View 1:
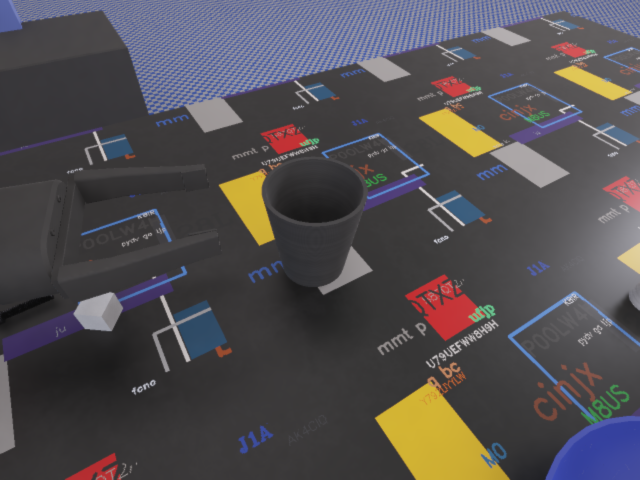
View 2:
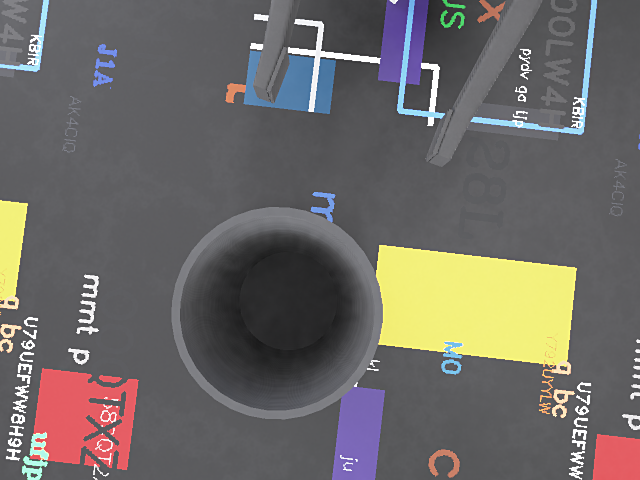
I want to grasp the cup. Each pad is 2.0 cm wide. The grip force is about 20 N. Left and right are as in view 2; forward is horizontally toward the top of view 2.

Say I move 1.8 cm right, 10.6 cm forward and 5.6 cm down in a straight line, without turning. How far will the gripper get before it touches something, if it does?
All the way
